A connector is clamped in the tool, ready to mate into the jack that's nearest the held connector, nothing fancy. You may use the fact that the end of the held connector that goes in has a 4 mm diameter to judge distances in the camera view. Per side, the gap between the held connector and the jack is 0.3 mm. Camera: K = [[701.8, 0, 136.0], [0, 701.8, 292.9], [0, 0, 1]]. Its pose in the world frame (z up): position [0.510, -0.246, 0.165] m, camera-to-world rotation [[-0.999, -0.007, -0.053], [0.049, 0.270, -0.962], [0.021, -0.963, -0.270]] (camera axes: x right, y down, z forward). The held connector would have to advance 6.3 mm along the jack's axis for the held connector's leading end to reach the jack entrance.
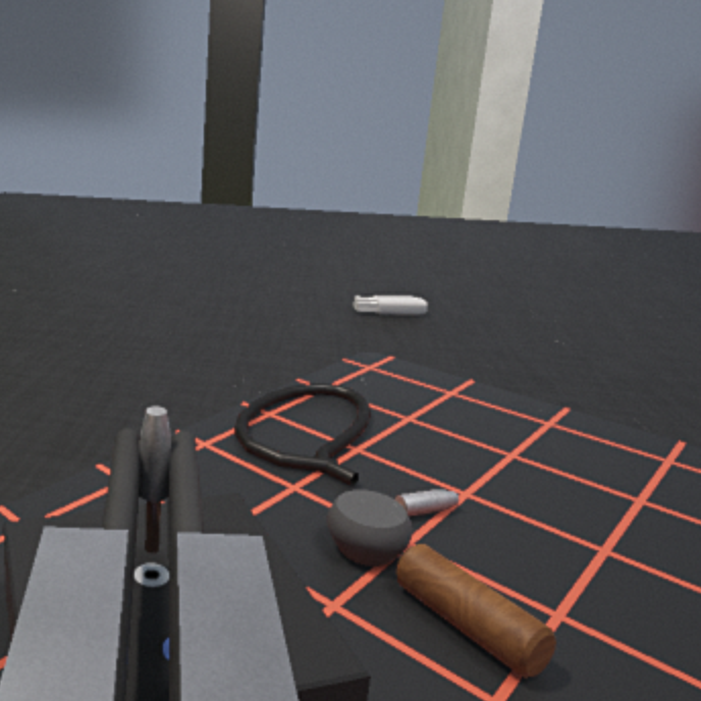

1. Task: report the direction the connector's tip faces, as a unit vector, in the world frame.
[0.00, 0.00, -1.00]
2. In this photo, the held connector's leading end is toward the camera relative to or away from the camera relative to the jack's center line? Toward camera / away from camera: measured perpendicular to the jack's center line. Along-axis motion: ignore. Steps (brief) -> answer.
Tip at (152, 551), jack at (151, 574)
Gap along the axis ≈ 6.3 mm
Pushed straight in, it lands at (151, 570)
Its miss has a component of 4.3 px away from the camera
Scale that way ≈ 2.34 px/mm
Offset = 4.3 / 2.34 = 1.8 mm
So: Away
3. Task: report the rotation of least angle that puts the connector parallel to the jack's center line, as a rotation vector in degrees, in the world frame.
[0, 0, 0]
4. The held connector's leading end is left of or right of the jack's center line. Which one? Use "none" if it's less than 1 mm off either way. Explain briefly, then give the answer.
Tip at (152, 551), jack at (151, 574)
Gap along the axis ≈ 6.3 mm
Pushed straight in, it lands at (151, 570)
Its miss has a component of 0.5 px left
Scale that way ≈ 3.59 px/mm
Offset = 0.5 / 3.59 = 0.1 mm
So: none
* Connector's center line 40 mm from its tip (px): (156, 419)
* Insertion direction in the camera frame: [-0.02, 0.96, 0.27]
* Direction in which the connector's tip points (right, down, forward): [-0.02, 0.96, 0.27]
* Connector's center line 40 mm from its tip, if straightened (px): (156, 419)
